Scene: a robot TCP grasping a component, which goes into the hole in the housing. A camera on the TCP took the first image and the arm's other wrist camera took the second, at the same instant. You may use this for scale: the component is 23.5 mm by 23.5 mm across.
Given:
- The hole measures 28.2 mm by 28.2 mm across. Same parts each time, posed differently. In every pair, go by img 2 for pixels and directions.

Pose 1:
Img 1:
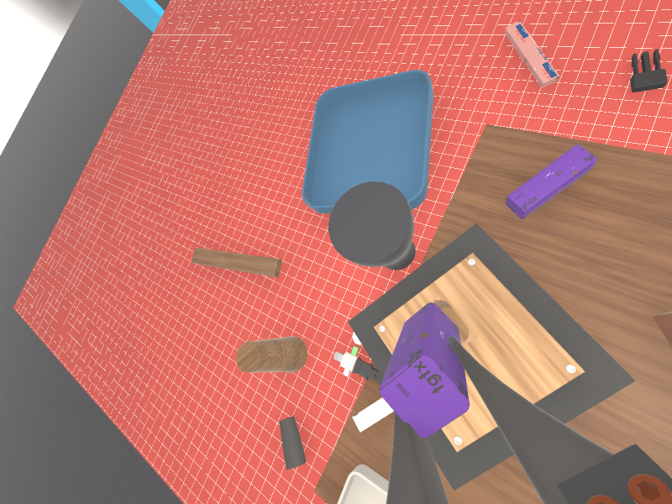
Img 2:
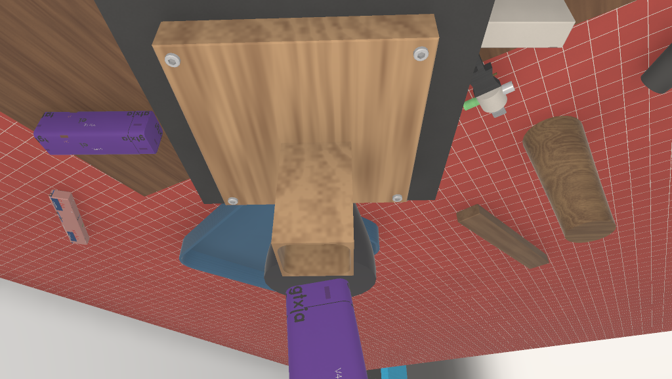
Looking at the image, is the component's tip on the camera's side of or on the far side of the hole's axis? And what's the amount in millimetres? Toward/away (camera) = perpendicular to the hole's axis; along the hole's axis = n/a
1 mm to the far side
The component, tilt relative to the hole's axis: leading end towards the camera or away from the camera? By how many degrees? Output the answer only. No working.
19 degrees away
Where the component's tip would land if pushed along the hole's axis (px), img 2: [321, 261]
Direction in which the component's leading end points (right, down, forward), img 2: [-0.13, -0.59, 0.80]

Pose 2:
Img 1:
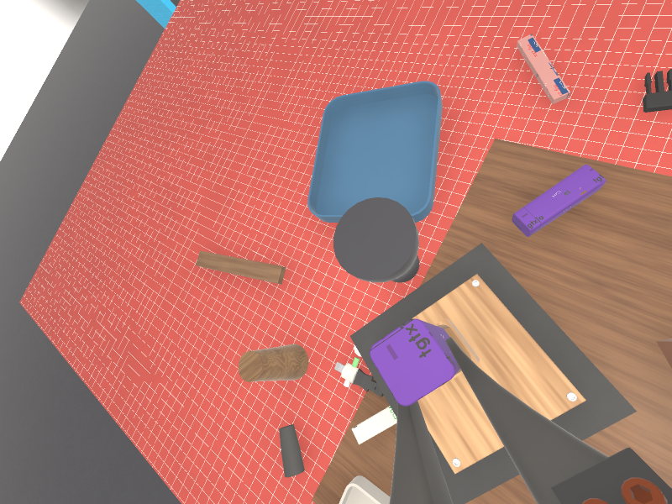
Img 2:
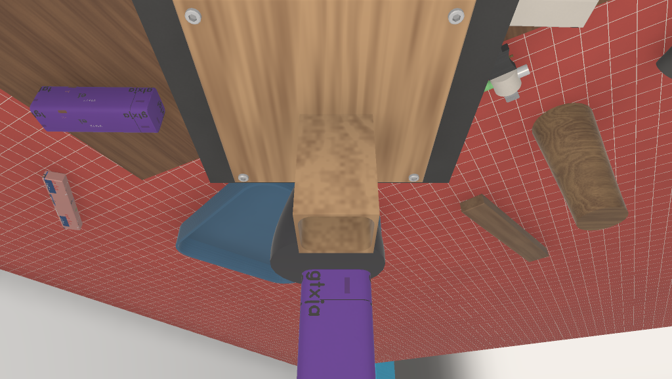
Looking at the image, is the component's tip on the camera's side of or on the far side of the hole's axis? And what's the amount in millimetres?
0 mm
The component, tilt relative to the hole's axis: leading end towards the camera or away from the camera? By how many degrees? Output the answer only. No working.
0 degrees
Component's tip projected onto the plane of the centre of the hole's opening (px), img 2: [336, 235]
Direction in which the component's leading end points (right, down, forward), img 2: [0.00, -0.82, 0.57]

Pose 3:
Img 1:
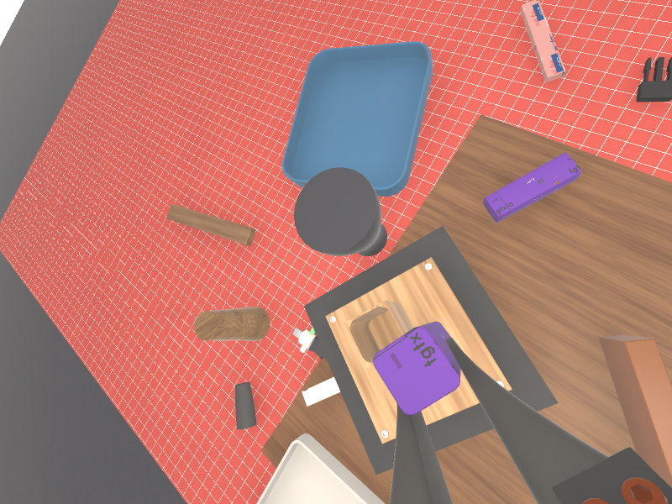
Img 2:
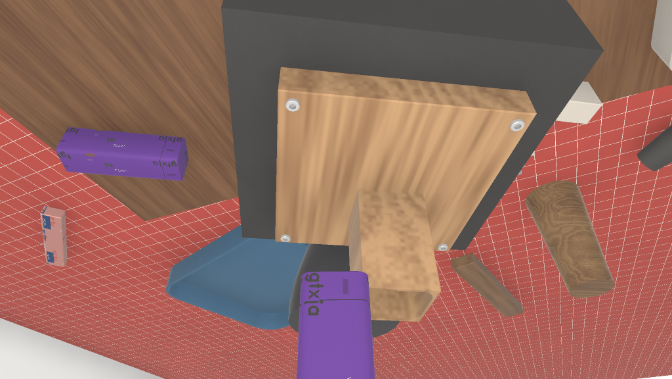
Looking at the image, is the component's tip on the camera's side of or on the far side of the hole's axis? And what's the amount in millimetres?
26 mm to the camera's side
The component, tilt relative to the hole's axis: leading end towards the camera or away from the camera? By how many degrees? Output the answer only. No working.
0 degrees
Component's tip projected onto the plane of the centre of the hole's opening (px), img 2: [334, 279]
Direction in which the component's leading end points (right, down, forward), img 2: [-0.01, -0.77, 0.64]

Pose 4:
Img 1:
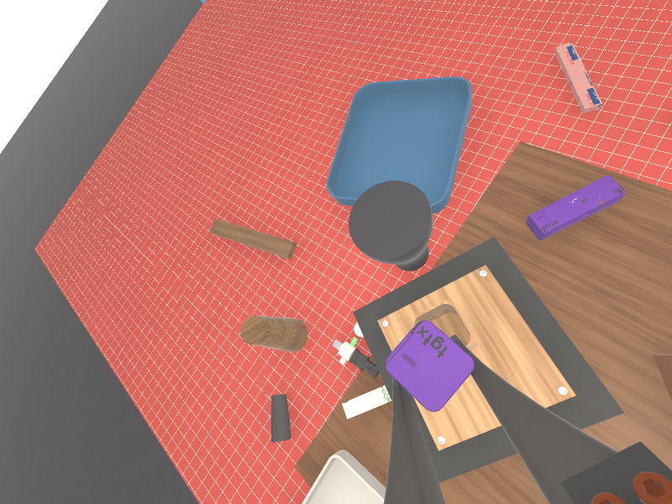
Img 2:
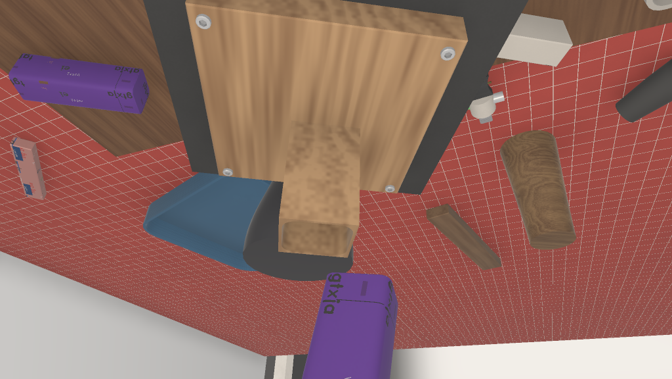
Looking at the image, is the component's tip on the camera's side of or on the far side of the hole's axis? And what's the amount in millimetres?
7 mm to the camera's side
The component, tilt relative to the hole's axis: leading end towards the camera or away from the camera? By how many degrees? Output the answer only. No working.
8 degrees away
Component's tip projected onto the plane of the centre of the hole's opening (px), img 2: [363, 233]
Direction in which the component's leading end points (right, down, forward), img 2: [0.20, -0.74, 0.65]

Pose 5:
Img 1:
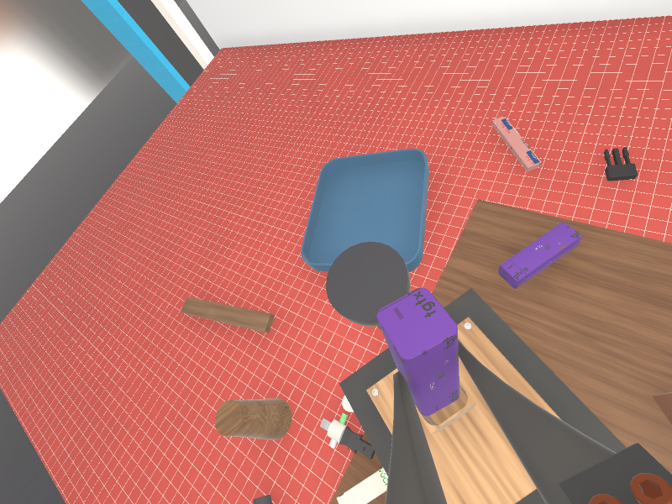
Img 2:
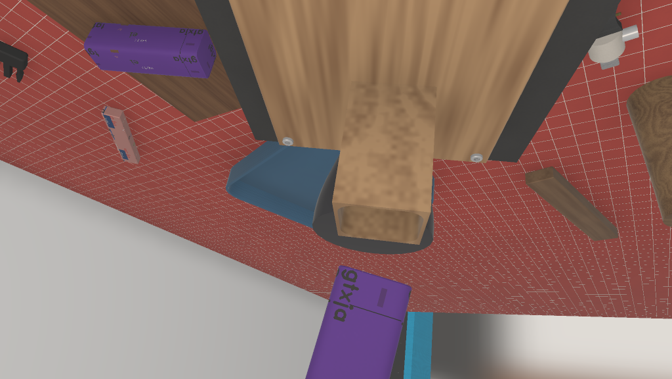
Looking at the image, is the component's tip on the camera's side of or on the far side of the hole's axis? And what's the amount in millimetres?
1 mm to the far side
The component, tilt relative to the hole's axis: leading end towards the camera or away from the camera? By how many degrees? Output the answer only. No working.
9 degrees towards
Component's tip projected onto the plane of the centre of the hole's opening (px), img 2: [379, 226]
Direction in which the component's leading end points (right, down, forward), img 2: [0.29, -0.92, 0.26]
